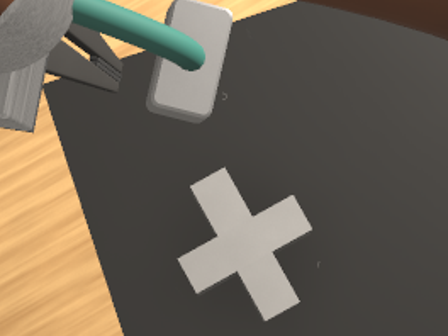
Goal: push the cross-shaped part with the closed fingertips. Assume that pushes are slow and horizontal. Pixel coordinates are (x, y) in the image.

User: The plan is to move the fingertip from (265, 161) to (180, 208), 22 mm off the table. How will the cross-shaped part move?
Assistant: It slides, and turns counterclockwise by about 40° (seen from above).
